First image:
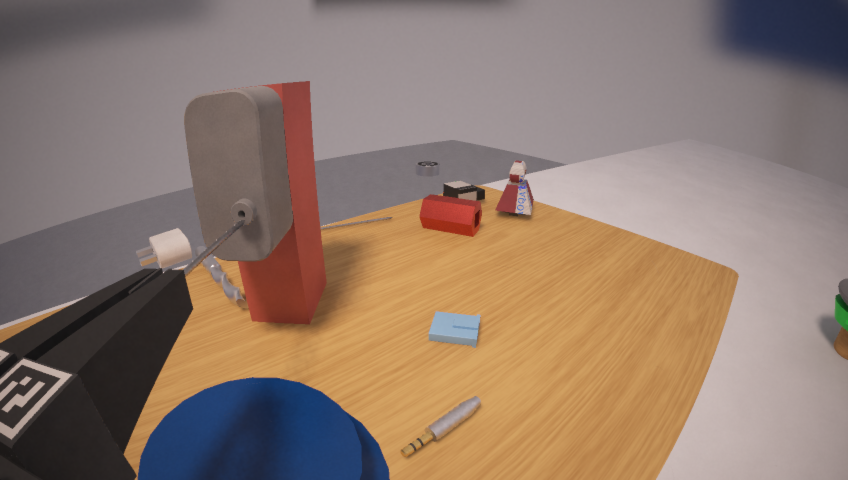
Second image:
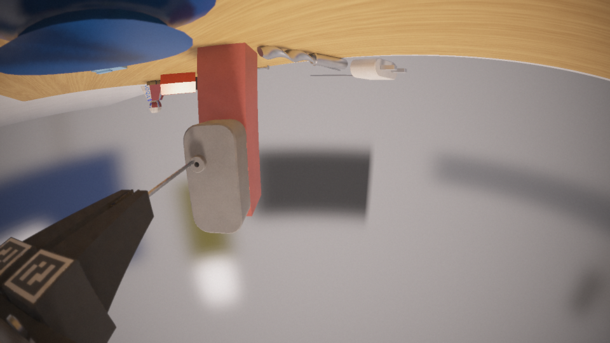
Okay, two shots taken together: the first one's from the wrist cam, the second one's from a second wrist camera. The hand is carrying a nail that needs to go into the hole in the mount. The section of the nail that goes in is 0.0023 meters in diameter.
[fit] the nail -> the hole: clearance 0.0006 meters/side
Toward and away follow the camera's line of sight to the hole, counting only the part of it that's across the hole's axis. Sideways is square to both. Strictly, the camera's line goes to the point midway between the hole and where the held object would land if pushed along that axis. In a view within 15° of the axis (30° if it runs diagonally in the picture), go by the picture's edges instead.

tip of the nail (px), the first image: [244, 220]
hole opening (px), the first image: [241, 214]
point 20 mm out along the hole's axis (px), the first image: [219, 233]
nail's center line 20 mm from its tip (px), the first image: [224, 237]
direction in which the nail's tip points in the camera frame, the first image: [-0.03, -0.36, 0.93]
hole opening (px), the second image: [196, 164]
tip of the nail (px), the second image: [194, 160]
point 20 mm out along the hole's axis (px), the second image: [182, 174]
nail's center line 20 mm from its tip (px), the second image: [179, 171]
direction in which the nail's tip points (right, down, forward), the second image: [0.03, -0.33, 0.94]
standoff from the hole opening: 0.2 mm
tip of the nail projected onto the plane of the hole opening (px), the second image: [194, 160]
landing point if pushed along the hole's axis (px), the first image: [244, 219]

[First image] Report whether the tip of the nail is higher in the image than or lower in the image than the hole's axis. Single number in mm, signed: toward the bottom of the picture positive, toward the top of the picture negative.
+2.6

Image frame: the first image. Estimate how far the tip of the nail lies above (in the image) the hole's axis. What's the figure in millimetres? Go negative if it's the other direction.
-2.6

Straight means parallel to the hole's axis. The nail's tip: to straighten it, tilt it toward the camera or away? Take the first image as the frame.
Toward, by 3°.
